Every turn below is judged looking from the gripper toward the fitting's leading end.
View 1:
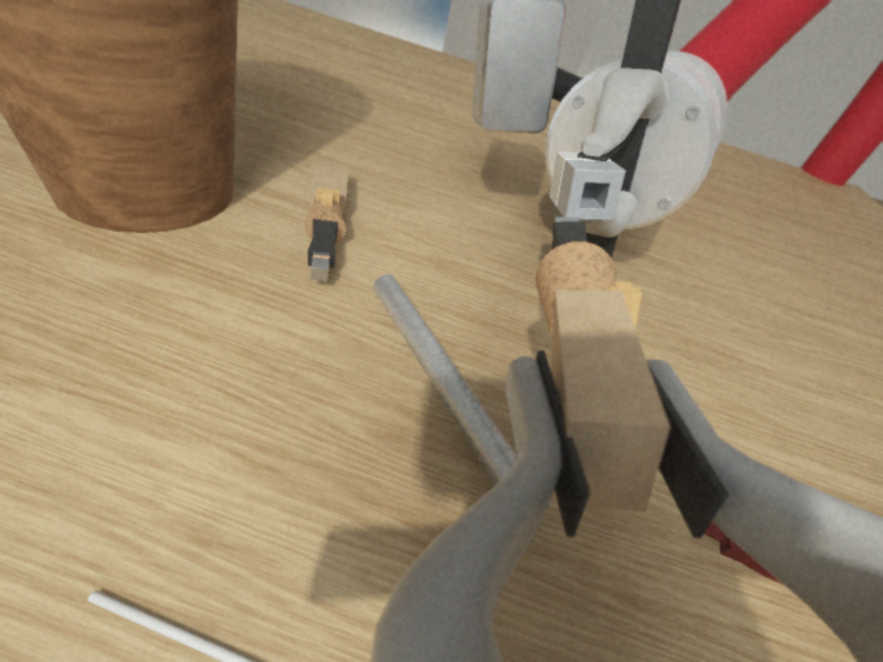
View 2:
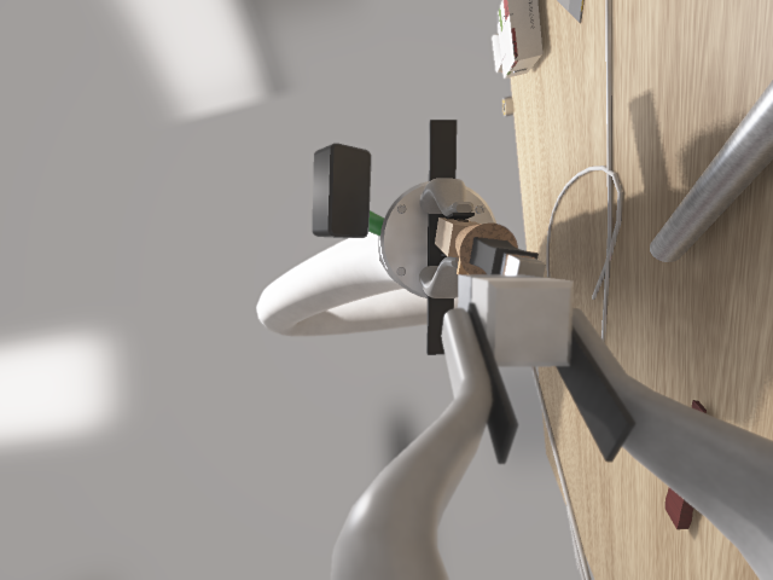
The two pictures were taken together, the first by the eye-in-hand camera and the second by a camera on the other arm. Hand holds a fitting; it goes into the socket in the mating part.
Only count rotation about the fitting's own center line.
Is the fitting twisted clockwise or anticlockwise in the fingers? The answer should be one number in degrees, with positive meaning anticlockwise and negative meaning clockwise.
7
